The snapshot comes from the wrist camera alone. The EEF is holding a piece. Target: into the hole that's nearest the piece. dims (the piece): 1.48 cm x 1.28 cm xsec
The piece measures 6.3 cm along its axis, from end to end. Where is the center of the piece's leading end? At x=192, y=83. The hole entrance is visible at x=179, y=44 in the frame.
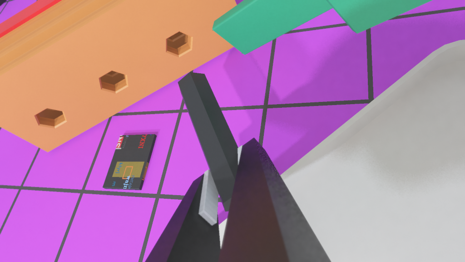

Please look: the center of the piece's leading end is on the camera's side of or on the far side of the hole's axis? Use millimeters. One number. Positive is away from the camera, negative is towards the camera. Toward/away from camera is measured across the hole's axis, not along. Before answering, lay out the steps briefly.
Tip at x=192, y=83, hole at x=179, y=44
Gap along the axis ≈ 38.9 mm
Pushed straight in, it lands at x=172, y=35
Its miss has a component of 10.9 px towards the camera
Scale that way ≈ 1.56 px/mm
Offset = 10.9 / 1.56 = 7.0 mm
Final answer: -7.0
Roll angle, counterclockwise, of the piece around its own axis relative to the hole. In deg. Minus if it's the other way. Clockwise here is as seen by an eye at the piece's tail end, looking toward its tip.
14
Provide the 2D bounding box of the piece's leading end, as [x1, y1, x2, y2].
[178, 72, 206, 94]
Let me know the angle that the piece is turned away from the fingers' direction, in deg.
33
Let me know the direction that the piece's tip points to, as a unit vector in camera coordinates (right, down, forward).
[-0.34, -0.74, 0.58]
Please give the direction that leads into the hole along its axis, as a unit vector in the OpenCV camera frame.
[-0.34, -0.74, 0.58]
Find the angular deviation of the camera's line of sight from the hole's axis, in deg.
38
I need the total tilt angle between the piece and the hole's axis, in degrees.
0
